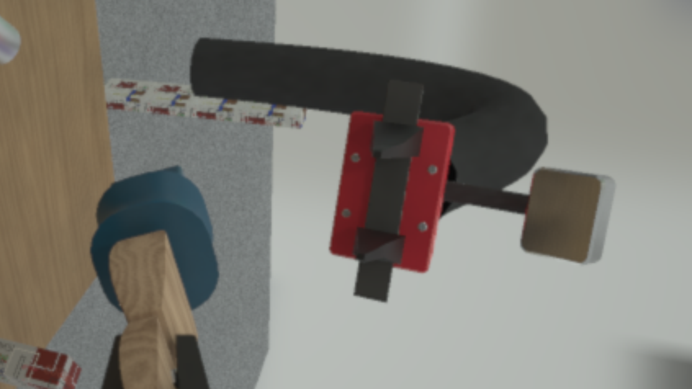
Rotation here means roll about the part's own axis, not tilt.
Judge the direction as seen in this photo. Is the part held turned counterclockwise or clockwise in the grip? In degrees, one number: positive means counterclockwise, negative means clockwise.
16.3
